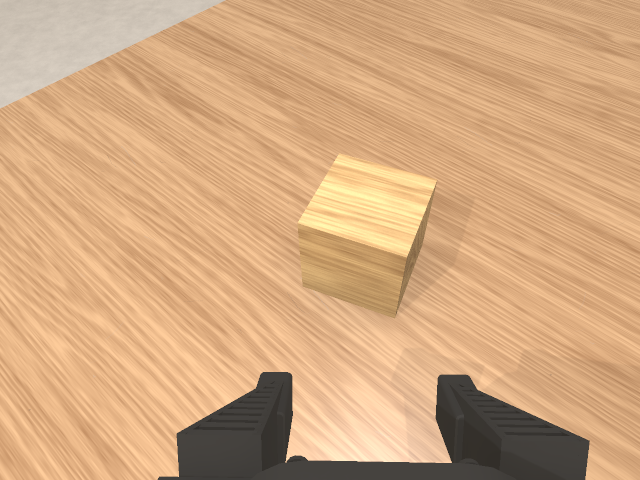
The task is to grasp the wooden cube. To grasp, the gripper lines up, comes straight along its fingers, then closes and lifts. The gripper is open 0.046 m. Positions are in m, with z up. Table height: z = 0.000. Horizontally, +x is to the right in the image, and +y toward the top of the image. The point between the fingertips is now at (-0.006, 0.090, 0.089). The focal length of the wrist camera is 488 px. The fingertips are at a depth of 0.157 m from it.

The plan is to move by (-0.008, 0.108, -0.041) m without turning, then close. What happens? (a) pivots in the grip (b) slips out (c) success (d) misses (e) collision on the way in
e

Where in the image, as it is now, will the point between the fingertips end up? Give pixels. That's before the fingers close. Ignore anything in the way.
(333, 226)

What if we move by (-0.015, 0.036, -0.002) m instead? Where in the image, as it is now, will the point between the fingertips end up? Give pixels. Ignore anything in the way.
(318, 305)

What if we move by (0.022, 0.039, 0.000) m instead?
(416, 293)
